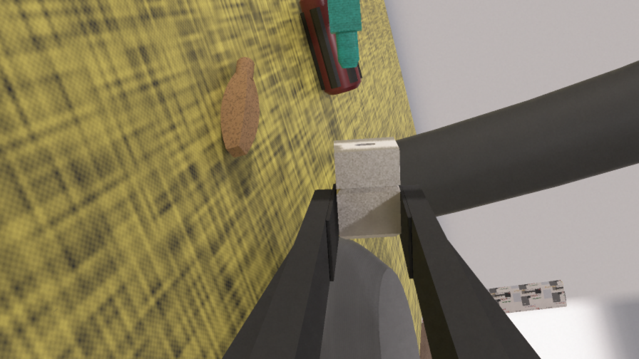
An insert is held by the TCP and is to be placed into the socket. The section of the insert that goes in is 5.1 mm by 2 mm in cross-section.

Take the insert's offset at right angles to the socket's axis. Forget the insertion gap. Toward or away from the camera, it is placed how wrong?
Too much toward the camera
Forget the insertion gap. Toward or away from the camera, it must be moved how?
Away from the camera
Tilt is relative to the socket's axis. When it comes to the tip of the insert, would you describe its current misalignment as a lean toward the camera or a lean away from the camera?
Toward
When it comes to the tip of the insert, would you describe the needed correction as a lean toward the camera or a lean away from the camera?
Away
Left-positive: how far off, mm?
3 mm
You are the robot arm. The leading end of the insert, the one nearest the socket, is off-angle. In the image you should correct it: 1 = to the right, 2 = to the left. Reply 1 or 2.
2
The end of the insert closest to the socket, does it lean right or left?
It leans right.
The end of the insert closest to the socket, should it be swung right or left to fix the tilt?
It should be swung left.
